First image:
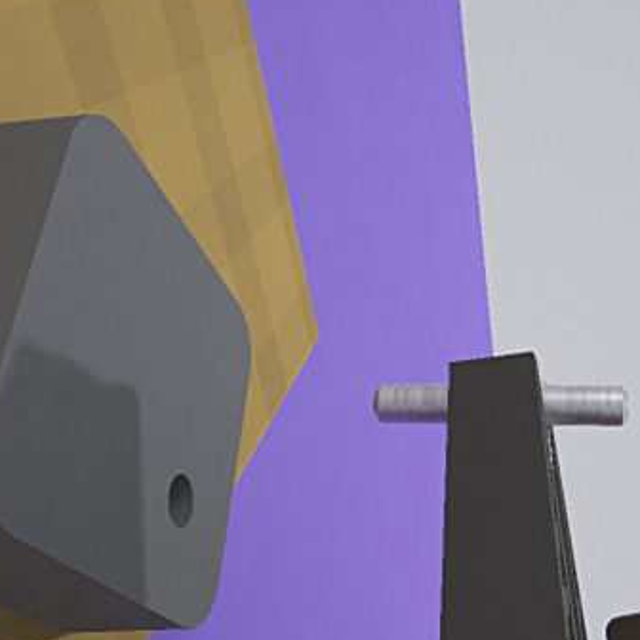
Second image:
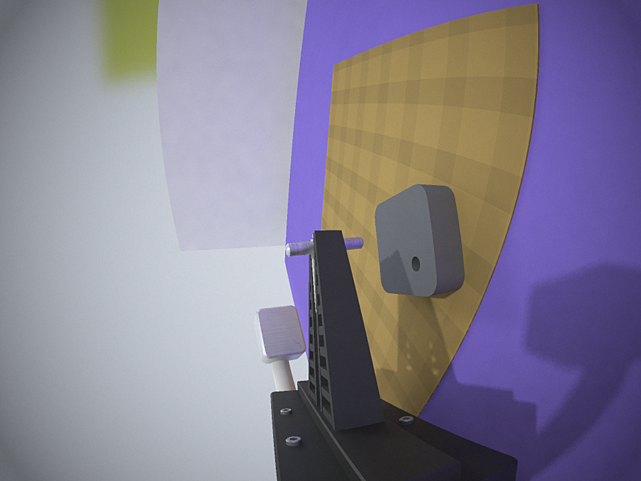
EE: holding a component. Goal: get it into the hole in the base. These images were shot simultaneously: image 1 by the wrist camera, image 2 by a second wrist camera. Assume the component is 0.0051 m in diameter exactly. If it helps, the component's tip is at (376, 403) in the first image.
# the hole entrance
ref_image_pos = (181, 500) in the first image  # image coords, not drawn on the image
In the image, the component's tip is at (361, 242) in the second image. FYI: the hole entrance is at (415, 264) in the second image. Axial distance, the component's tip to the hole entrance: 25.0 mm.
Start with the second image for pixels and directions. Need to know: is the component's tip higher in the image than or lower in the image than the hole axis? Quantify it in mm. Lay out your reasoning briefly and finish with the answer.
Tip at (361, 242), hole at (415, 264)
Gap along the axis ≈ 25.0 mm
Pushed straight in, it lands at (411, 239)
Its miss has a component of 25.1 px up in the image
Scale that way ≈ 2.22 px/mm
Offset = 25.1 / 2.22 = 11.3 mm
Answer: higher, 11.3 mm

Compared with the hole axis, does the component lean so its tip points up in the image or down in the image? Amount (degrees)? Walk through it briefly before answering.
Tip at (361, 242)
30 mm back along its center line: (291, 249)
If it were straight, that would be at (290, 246)
The difference has a component of 3.5 px down in the image
At about 2.6 px/mm, that's 3.5 / 2.6 = 1.3 mm
Its tail end leans asin(1.3 / 30) = 2° that way, so its tip points up in the image
Answer: up, 2°

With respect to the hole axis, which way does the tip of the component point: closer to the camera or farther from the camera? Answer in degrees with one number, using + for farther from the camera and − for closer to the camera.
+4

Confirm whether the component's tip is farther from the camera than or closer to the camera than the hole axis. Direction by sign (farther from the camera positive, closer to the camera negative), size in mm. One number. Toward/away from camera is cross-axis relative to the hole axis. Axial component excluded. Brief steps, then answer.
The second image: tip at (361, 242), hole at (415, 264)
The first image: tip at (376, 403), hole at (181, 500)
Let g be the gap along the axis, d the offset away from the second image's camera, and s the offset downward in the second image
s ≈ -11.3 mm
In the second image it looks 21.4 mm out along the axis: 0.83 g + 0.56 d + 0.03 s = 21.4
In the first image it looks 23.7 mm out along the axis: 0.9 g - 0.4 d - 0.18 s = 23.7
Solving: g = 24.9 mm, d = 1.9 mm
Answer: +1.9
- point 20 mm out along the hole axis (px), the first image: (334, 493)
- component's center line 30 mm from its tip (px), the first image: (612, 406)
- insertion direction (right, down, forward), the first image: [-0.99, 0.06, 0.11]
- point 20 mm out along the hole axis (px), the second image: (376, 268)
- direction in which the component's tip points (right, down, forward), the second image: [0.94, -0.09, 0.33]
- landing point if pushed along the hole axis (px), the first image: (190, 415)

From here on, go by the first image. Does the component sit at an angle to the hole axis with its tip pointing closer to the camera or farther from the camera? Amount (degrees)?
closer, 2°

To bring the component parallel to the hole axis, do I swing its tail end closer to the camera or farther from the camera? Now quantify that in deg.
closer, 2°
